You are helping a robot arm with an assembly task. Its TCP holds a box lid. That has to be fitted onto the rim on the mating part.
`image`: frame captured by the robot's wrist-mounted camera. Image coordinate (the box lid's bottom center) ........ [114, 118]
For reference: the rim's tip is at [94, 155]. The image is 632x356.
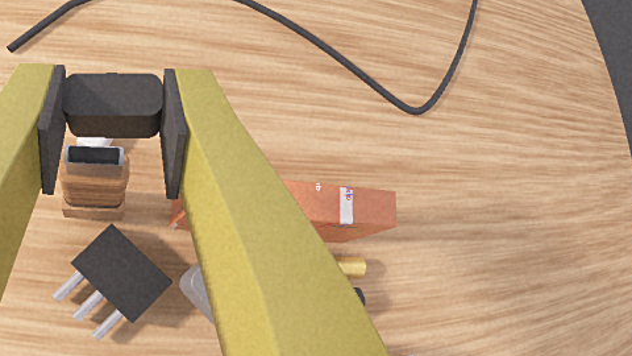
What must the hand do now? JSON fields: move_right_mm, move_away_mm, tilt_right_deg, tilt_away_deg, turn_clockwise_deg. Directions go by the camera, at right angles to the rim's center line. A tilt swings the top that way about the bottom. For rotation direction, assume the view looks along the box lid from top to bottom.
{"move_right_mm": -5.1, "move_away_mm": -2.3, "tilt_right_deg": 6, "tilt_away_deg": -4, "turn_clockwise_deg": 0}

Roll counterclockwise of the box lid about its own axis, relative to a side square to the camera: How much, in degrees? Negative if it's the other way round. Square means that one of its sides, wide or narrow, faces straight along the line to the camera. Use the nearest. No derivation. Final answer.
-8

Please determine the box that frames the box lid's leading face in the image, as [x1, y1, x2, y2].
[67, 99, 160, 139]

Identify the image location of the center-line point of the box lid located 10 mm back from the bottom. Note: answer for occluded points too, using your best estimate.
[112, 100]

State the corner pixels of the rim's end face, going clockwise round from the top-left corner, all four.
[64, 144], [124, 147], [123, 166], [63, 163]

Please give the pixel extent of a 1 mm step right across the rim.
3.3

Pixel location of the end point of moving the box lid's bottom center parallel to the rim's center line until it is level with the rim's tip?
[111, 149]

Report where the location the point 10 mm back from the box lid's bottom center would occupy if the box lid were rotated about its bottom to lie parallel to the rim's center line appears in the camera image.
[116, 102]
